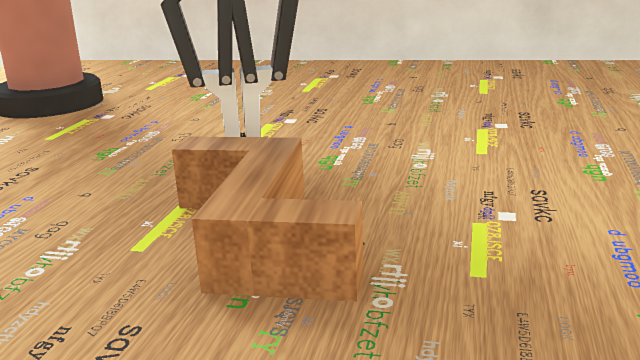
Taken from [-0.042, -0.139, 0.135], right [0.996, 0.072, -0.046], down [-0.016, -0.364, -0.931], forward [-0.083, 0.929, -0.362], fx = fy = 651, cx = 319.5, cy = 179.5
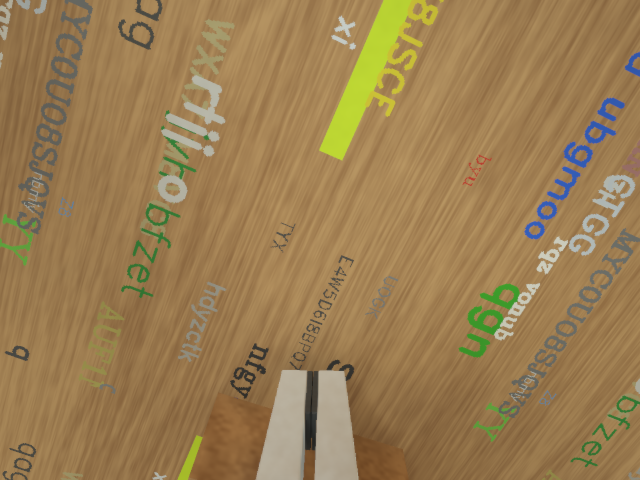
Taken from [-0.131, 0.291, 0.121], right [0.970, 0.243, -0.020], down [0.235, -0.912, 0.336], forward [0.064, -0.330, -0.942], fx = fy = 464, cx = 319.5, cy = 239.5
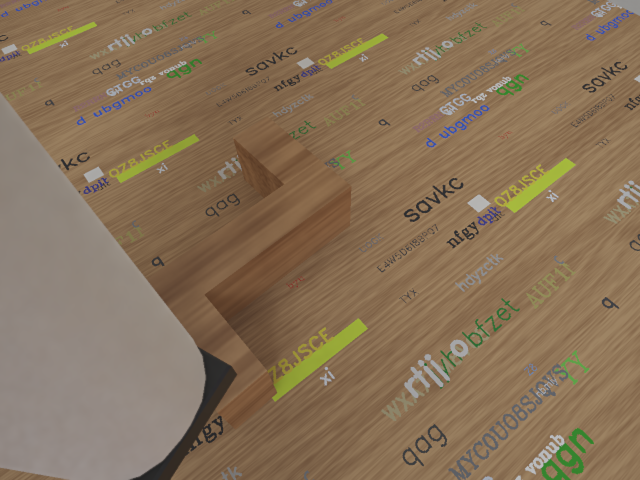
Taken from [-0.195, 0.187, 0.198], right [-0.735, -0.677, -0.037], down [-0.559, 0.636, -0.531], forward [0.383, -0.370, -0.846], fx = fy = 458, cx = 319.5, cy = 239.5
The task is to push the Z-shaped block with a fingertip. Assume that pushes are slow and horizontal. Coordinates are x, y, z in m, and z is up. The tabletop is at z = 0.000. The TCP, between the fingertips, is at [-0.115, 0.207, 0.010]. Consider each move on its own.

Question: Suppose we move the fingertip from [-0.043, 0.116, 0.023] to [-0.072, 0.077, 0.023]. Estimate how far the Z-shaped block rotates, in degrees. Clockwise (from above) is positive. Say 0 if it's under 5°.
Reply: 25

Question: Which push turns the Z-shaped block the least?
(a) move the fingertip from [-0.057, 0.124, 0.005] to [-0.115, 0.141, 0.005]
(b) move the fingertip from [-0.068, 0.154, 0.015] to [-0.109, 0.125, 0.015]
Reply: (a)

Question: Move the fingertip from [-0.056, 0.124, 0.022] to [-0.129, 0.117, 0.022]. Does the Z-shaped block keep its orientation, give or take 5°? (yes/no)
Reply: no

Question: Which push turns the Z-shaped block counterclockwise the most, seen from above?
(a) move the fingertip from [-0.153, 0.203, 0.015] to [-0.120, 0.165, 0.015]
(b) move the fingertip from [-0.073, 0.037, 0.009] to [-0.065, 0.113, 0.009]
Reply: (b)
